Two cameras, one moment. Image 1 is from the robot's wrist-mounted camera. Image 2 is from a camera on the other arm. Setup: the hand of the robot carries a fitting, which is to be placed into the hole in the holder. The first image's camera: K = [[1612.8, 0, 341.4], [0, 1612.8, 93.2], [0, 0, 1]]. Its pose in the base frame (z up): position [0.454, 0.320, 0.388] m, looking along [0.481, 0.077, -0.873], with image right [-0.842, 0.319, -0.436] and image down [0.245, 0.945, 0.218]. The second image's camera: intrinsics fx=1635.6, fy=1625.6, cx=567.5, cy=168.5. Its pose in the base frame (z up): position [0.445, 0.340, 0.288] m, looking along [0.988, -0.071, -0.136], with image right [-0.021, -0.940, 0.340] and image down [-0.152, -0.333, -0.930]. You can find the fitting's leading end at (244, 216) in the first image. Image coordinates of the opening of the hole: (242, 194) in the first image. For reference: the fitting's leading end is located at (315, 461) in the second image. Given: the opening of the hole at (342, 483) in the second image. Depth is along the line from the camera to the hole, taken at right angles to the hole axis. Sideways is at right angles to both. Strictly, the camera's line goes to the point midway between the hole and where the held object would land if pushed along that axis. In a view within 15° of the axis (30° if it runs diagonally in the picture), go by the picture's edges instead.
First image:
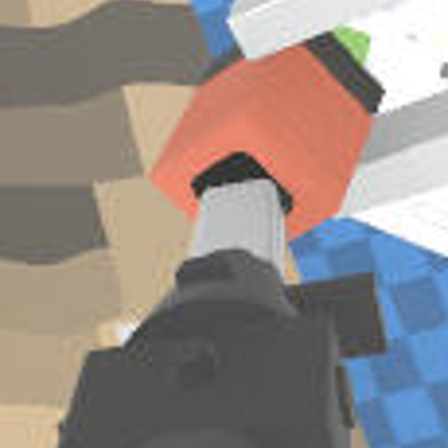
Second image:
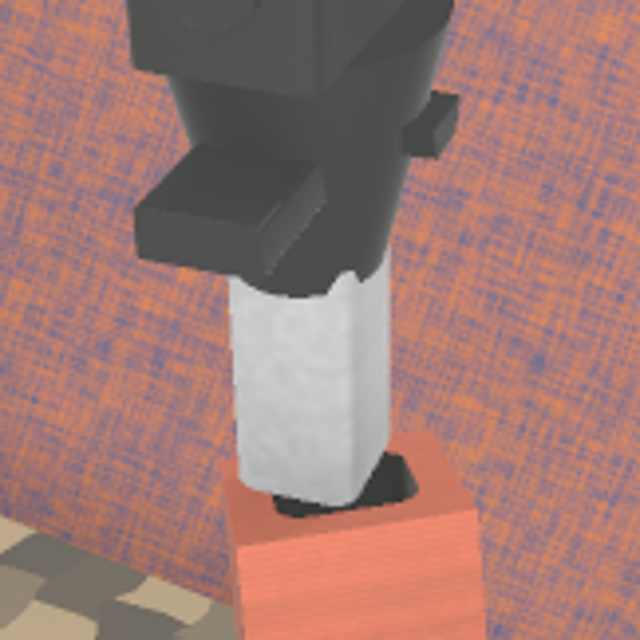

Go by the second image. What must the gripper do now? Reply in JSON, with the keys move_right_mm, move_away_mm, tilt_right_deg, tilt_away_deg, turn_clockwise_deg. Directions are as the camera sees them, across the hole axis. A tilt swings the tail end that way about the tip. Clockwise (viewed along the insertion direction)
{"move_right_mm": 1.6, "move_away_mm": -0.3, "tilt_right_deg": -3, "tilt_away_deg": 18, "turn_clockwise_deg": -30}
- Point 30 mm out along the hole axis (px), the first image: (145, 400)
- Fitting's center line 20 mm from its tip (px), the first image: (229, 313)
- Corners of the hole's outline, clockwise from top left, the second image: (264, 468), (399, 448), (424, 499), (278, 521)
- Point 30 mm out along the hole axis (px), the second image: (303, 15)
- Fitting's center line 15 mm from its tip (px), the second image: (309, 261)
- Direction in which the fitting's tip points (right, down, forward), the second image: [-0.05, 0.88, 0.48]
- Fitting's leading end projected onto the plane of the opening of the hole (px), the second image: (317, 484)
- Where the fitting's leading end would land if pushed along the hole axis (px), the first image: (249, 206)

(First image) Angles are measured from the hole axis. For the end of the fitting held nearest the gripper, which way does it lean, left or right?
right

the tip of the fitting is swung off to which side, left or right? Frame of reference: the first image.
left

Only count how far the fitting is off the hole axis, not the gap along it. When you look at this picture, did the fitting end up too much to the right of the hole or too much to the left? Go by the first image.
right

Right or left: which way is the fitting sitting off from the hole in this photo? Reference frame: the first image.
right
